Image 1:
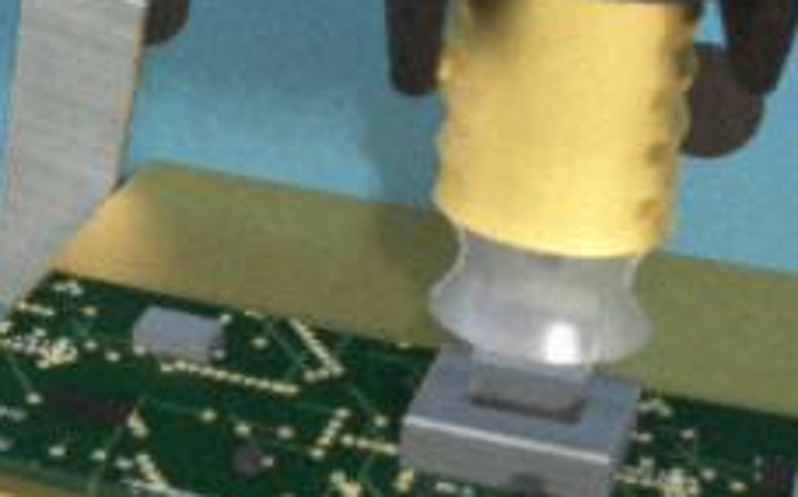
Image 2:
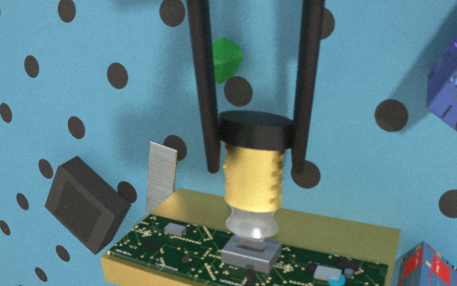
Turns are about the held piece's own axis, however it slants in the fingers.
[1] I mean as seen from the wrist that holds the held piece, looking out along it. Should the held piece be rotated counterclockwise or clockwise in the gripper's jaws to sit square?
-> Counterclockwise
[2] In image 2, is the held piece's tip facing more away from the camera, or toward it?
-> Away
